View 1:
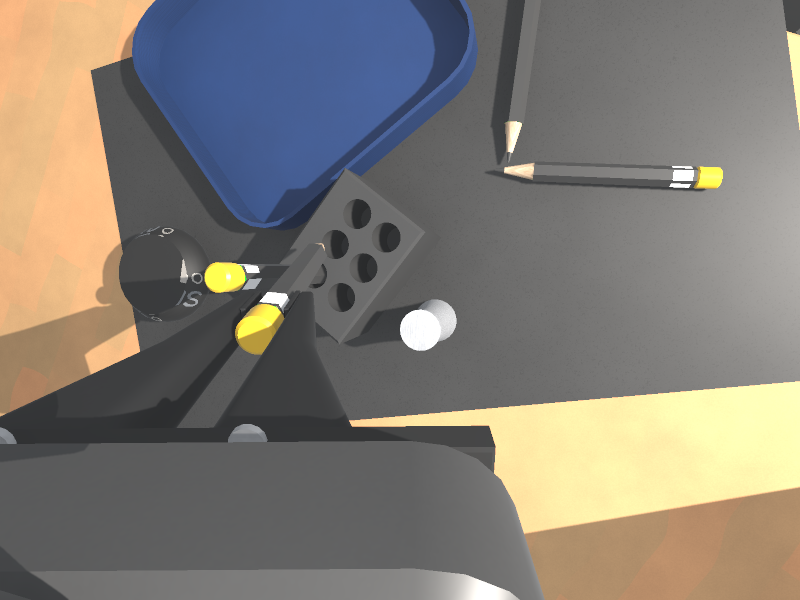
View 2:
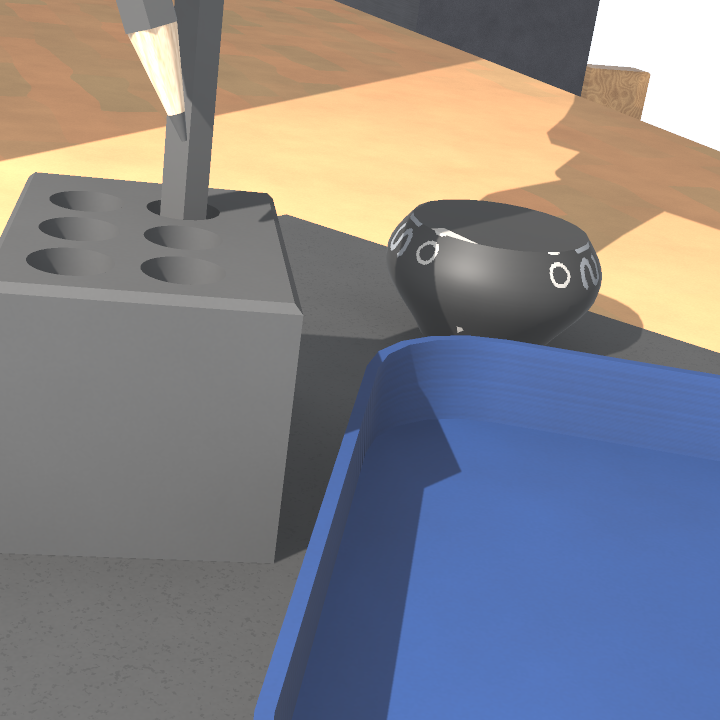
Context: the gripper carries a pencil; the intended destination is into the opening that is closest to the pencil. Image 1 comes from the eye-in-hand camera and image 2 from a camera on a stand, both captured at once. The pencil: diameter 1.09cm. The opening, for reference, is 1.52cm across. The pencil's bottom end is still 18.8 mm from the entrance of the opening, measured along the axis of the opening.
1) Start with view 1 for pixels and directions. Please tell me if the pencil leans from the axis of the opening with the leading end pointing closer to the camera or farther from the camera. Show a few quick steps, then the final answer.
Leading end at (322,244)
50 mm back along its center line: (302,271)
If it were straight, that would be at (269,238)
The difference has a component of 31.6 px closer to the camera
At about 2.4 px/mm, that's 31.6 / 2.4 = 13.2 mm
Its back end leans asin(13.2 / 50) = 15° that way, so its leading end points farther from the camera
=> Farther

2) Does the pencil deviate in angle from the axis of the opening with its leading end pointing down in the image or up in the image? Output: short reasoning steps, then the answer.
Leading end at (322,244)
50 mm back along its center line: (302,271)
If it were straight, that would be at (269,238)
The difference has a component of 29.6 px down in the image
At about 2.62 px/mm, that's 29.6 / 2.62 = 11.3 mm
Its back end leans asin(11.3 / 50) = 13° that way, so its leading end points up in the image
=> Up

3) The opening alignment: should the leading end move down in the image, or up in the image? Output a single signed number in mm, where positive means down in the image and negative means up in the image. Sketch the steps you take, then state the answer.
Leading end at (322,244), opening at (335,244)
Gap along the axis ≈ 18.8 mm
Pushed straight in, it lands at (336,245)
Its miss has a component of 1.0 px down in the image
Scale that way ≈ 1.93 px/mm
Offset = 1.0 / 1.93 = 0.5 mm
=> -0.5

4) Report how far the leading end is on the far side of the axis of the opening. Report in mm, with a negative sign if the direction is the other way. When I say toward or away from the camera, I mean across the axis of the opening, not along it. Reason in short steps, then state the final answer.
View 1: leading end at (322,244), opening at (335,244)
View 2: leading end at (184,140), opening at (183,237)
Let g be the gap along the axis, d the offset away from view 1's camera, and s the offset downward in view 1
s ≈ 0.5 mm
In view 1 it looks 6.0 mm out along the axis: 0.37 g + 0.93 d = 6.0
In view 2 it looks 18.0 mm out along the axis: 0.96 g + 0.16 d + 0.25 s = 18.0
Solving: g = 18.8 mm, d = -1.0 mm
=> -1.0
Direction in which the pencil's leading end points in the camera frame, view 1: [0.00, -0.32, 0.95]
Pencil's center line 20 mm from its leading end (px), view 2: (153,33)
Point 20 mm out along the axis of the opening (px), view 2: (191,135)
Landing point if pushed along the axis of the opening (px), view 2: (177,237)
